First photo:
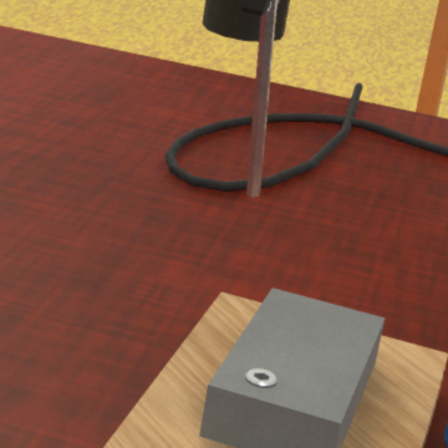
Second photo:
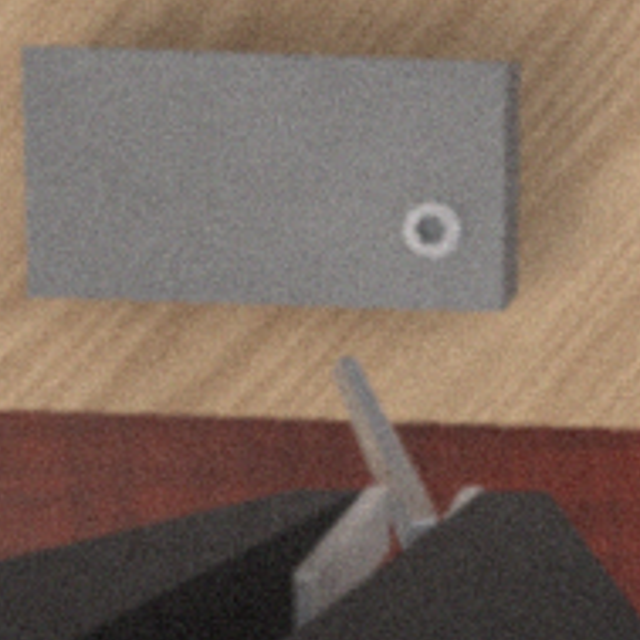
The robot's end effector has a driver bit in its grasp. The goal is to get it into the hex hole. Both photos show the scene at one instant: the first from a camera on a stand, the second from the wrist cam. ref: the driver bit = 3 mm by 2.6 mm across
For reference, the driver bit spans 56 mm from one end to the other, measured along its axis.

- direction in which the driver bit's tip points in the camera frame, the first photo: [-0.04, 0.80, 0.60]
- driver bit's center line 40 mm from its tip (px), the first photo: (266, 33)

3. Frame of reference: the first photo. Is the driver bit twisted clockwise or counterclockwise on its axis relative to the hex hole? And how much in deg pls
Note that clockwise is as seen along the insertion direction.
Hard to tell from this view: probably between 26° clockwise and 5° counterclockwise. A closer look or another angle would help.
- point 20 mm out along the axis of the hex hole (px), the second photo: (394, 250)
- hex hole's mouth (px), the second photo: (430, 230)
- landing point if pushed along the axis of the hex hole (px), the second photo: (430, 302)

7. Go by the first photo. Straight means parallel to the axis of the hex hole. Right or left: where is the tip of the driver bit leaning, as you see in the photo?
right

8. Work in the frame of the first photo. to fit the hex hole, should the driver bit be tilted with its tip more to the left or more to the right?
left

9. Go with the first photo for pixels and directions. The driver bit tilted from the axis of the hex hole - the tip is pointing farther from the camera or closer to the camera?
farther
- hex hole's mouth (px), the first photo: (261, 375)
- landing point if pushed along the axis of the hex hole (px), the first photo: (224, 365)

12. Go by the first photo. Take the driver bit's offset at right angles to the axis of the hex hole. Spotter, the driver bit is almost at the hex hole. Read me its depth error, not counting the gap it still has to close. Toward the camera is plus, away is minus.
-1.5 mm
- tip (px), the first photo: (253, 193)
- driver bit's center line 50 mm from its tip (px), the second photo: (413, 517)
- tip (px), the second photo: (347, 370)
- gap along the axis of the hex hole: 41.8 mm

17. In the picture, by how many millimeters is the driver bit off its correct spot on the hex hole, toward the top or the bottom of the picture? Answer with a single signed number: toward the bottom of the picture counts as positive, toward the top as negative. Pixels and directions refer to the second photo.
+8.8 mm
